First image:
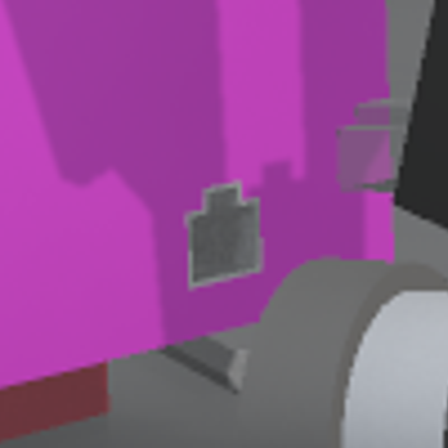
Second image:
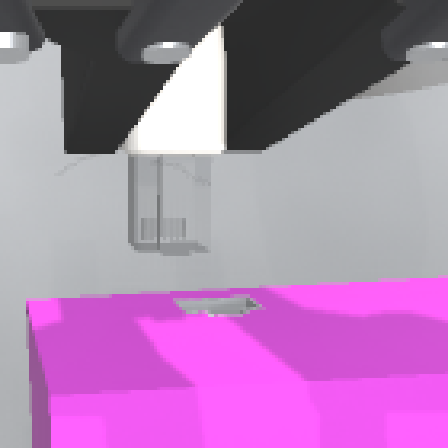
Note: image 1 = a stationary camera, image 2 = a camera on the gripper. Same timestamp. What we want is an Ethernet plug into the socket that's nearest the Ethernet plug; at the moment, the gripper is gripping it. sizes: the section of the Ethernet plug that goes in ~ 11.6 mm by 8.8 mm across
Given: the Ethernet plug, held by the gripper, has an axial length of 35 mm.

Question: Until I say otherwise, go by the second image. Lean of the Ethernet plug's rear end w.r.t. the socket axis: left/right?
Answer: Right
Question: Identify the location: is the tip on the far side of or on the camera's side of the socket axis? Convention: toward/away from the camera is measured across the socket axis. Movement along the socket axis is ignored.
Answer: Camera's side
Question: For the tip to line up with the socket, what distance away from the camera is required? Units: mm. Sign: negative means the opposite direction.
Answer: 11.4
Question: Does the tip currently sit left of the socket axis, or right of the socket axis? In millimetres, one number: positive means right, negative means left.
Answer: -7.5
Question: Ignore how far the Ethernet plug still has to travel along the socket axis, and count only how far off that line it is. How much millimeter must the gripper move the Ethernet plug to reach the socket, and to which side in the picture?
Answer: 7.5 mm to the right
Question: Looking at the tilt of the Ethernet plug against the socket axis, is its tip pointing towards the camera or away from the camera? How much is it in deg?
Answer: 1 deg away
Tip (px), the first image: (369, 152)
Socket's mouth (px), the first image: (224, 242)
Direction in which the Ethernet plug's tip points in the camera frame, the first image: [-0.74, -0.03, 0.68]
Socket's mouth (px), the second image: (218, 304)
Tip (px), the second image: (168, 246)
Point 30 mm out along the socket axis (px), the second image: (210, 127)
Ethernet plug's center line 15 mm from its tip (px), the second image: (168, 151)
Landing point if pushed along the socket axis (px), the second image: (171, 323)
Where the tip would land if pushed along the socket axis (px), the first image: (277, 147)
